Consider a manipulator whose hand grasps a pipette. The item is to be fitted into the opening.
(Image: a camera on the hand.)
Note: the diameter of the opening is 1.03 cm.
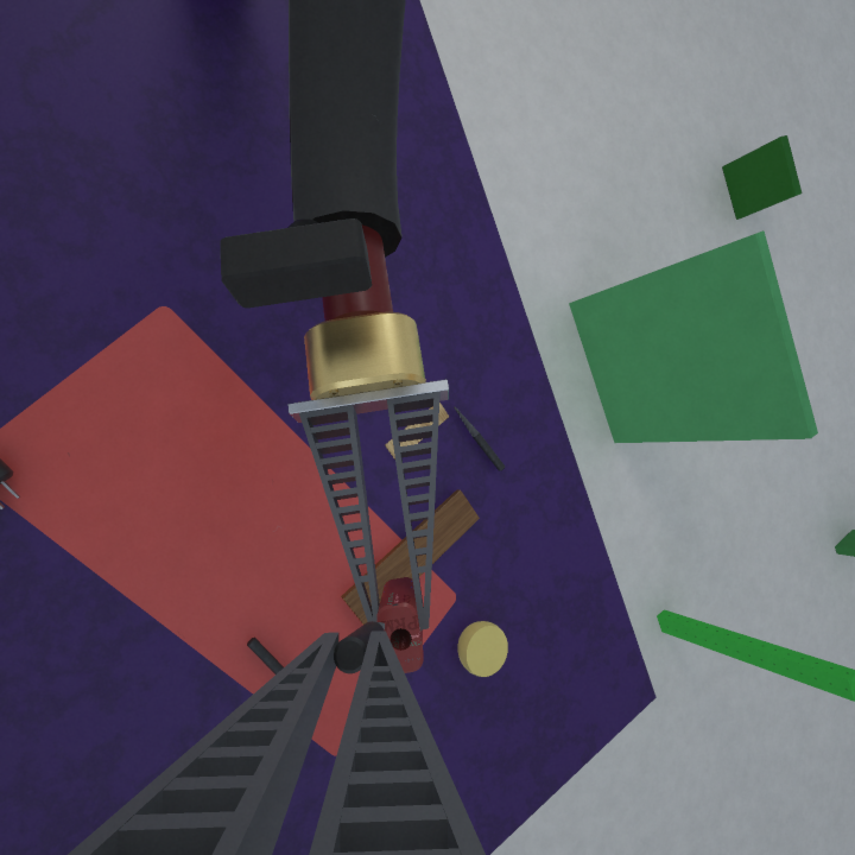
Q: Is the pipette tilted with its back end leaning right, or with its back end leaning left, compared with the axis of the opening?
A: left
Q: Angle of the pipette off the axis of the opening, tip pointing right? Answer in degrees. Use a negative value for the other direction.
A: 4
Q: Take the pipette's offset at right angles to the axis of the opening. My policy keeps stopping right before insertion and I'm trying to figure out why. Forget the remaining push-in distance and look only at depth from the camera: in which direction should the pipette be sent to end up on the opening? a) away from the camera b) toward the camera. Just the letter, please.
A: a
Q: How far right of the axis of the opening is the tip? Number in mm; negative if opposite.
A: -9.5
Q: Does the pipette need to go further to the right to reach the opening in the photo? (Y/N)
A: Y
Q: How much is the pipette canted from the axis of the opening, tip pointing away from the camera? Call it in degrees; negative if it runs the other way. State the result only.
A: 14
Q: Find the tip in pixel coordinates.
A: (382, 624)
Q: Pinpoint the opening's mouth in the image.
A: (400, 639)
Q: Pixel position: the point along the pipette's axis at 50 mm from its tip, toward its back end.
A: (370, 636)
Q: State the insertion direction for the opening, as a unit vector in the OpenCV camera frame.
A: [-0.02, 0.03, 1.00]
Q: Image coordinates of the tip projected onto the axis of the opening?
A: (400, 639)
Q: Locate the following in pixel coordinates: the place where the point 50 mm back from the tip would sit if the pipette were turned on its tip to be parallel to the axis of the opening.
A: (373, 671)
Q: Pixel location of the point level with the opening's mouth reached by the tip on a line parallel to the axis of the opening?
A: (382, 624)
